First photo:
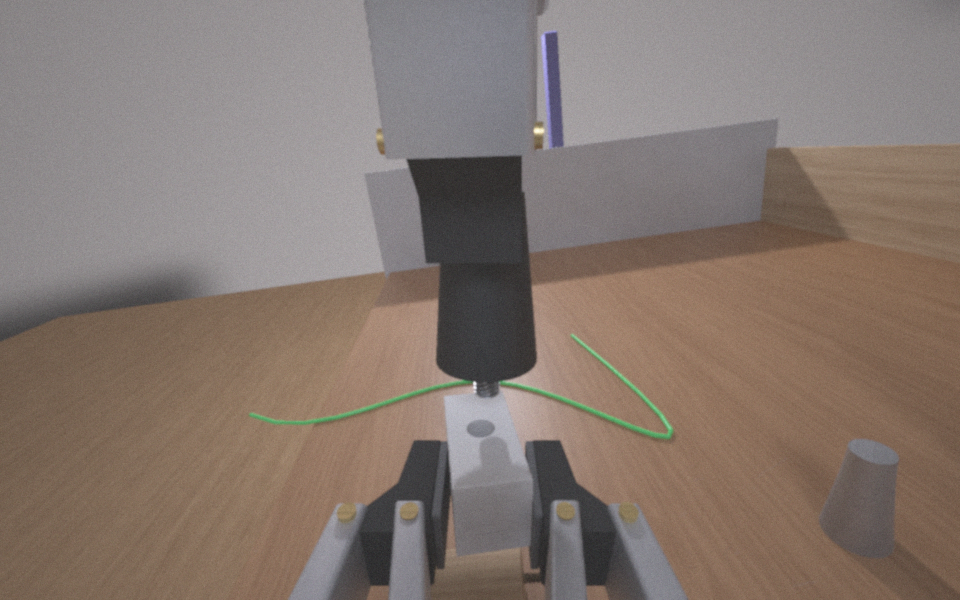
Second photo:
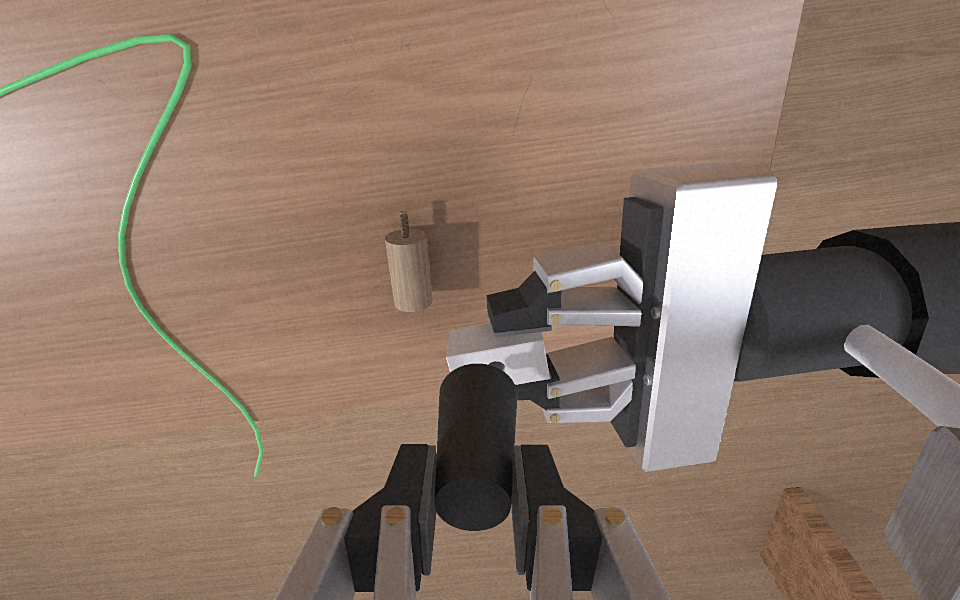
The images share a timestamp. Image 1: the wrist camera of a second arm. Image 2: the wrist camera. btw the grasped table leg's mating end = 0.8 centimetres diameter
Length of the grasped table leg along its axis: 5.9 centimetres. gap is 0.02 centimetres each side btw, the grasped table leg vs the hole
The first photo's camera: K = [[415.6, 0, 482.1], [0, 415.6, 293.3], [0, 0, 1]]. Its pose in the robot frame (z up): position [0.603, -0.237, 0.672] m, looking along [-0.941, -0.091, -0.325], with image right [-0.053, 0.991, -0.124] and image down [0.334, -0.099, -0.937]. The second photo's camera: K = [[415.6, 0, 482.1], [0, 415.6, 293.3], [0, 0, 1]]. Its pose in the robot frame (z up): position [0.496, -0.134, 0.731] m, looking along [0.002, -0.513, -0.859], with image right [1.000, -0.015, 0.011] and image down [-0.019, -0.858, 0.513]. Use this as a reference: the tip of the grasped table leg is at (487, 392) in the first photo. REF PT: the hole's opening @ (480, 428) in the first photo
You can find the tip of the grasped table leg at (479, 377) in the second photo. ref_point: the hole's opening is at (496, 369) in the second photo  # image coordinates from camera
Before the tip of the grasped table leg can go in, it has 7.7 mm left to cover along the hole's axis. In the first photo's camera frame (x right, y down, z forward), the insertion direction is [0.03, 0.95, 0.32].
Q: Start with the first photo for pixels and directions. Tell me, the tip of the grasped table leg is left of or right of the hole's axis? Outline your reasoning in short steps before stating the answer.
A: Tip at (487, 392), hole at (480, 428)
Gap along the axis ≈ 7.7 mm
Pushed straight in, it lands at (487, 414)
Its miss has a component of 7.3 px right
Scale that way ≈ 3.3 px/mm
Offset = 7.3 / 3.3 = 2.2 mm
Answer: Right

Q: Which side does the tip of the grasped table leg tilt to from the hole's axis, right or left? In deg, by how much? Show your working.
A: Tip at (487, 392)
30 mm back along its center line: (485, 298)
If it were straight, that would be at (484, 299)
The difference has a component of 0.9 px right
At about 3.54 px/mm, that's 0.9 / 3.54 = 0.3 mm
Its tail end leans asin(0.3 / 30) = 1° that way, so its tip points left
Answer: 1 degree left

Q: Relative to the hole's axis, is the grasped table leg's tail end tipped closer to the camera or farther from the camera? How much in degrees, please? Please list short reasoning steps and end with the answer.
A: Tip at (487, 392)
30 mm back along its center line: (485, 298)
If it were straight, that would be at (484, 299)
The difference has a component of 0.7 px farther from the camera
At about 1.18 px/mm, that's 0.7 / 1.18 = 0.6 mm
Its tail end leans asin(0.6 / 30) = 1° that way, so its tip points closer to the camera
Answer: 1 degree farther

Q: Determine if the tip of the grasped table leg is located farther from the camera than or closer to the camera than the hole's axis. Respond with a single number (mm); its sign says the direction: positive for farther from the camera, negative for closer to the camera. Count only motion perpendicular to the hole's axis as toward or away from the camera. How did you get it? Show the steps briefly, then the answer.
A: The first photo: tip at (487, 392), hole at (480, 428)
The second photo: tip at (479, 377), hole at (496, 369)
Let g be the gap along the axis, d the offset away from the first photo's camera, and s the offset to the right in the first photo
s ≈ 2.2 mm
In the first photo it looks 10.3 mm out along the axis: 0.8 g + 0.6 d - 0.01 s = 10.3
In the second photo it looks -7.0 mm across the axis (right is positive): -1.0 d - 0.03 s = -7.0
Solving: g = 7.7 mm, d = 6.9 mm
Answer: 6.9
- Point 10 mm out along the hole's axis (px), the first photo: (479, 398)
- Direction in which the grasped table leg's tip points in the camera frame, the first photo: [0.02, 0.95, 0.30]
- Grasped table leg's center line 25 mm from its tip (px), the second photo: (477, 420)
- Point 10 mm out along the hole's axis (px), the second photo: (496, 384)
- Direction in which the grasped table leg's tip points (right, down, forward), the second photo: [0.02, -0.42, 0.91]
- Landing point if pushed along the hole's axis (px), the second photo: (479, 366)
